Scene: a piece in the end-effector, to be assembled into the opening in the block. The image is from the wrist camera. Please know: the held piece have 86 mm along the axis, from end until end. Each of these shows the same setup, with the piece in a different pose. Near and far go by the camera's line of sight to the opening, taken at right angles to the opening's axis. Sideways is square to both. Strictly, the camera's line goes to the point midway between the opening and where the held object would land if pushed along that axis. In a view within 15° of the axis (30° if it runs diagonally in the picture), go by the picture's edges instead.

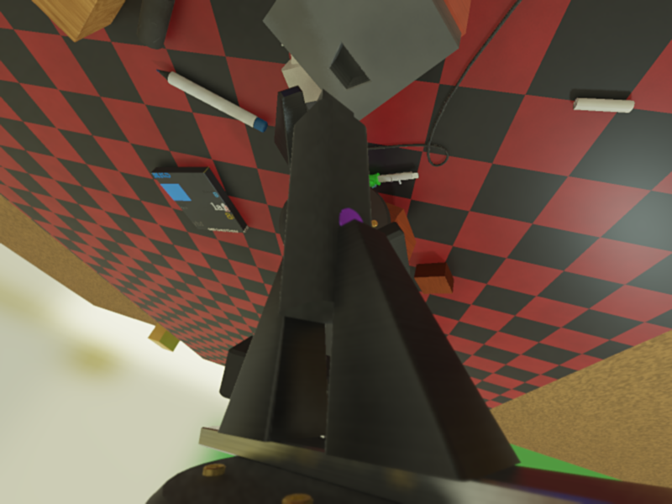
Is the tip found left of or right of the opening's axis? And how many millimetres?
Right, 2.3 mm
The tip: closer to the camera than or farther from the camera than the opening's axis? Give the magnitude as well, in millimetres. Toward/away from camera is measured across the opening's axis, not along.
Farther, 1.5 mm
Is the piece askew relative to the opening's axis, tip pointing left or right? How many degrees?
Left, 20.2 degrees

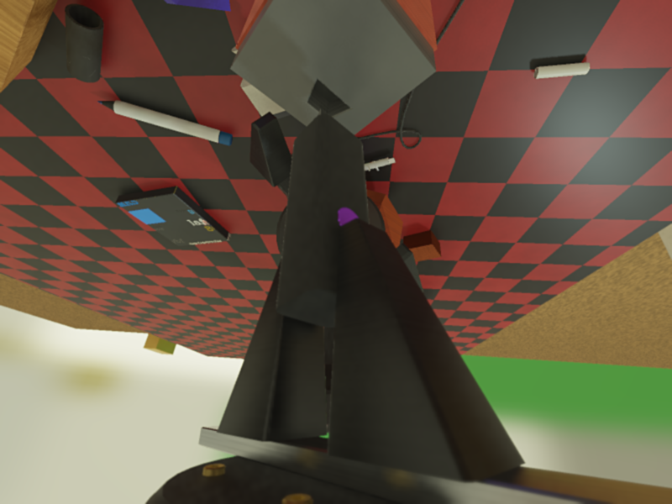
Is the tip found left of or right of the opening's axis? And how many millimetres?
Right, 2.7 mm
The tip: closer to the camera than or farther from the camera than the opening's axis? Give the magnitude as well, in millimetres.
Farther, 2.5 mm
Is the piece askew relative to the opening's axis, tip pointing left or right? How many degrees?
Left, 4.2 degrees

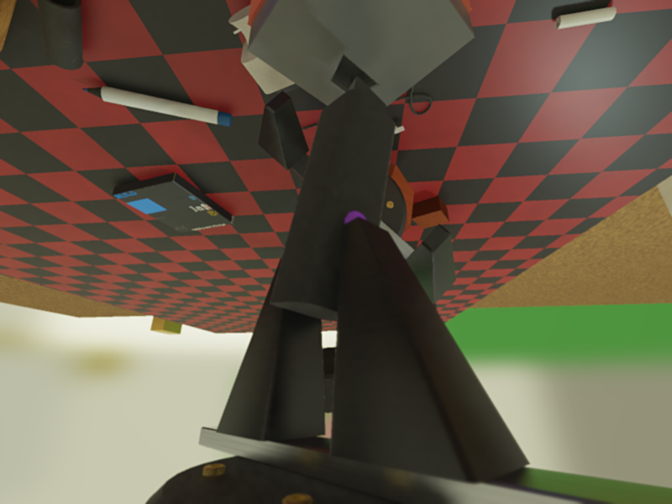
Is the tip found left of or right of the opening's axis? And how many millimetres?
Right, 4.6 mm
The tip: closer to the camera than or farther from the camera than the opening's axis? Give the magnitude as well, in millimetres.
Closer, 2.7 mm
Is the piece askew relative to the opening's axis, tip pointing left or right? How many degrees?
Right, 11.6 degrees

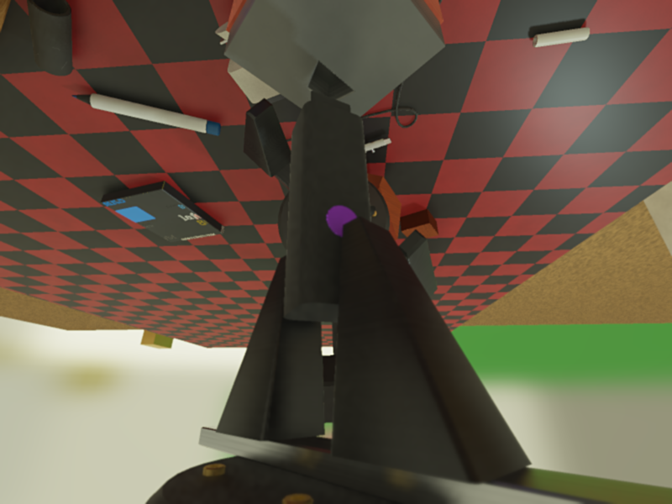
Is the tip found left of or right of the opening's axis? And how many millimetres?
Left, 0.4 mm
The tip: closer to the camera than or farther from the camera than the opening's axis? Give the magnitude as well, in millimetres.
Farther, 0.6 mm
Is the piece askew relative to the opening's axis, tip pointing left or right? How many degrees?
Left, 1.7 degrees

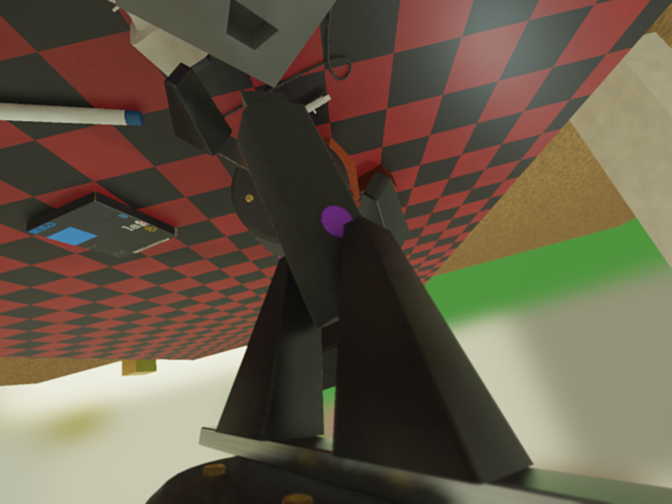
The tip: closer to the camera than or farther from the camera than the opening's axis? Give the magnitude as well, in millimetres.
Farther, 10.7 mm
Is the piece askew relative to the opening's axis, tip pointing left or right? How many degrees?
Left, 10.5 degrees

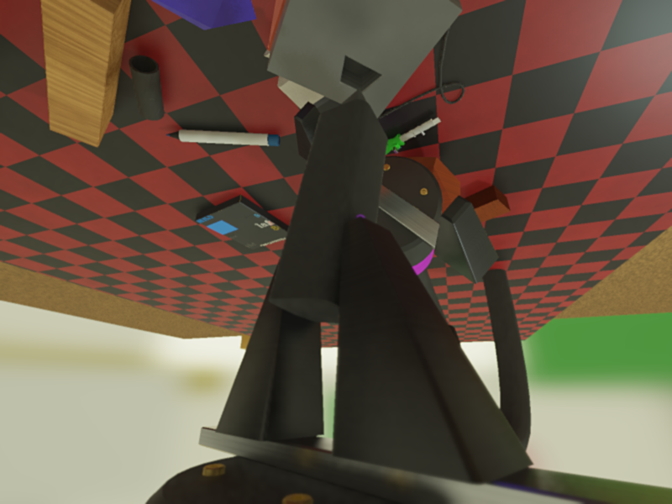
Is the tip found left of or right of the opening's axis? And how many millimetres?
Left, 0.2 mm
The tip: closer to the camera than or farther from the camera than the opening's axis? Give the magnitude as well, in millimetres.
Closer, 6.2 mm
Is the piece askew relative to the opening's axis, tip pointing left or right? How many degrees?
Right, 9.3 degrees
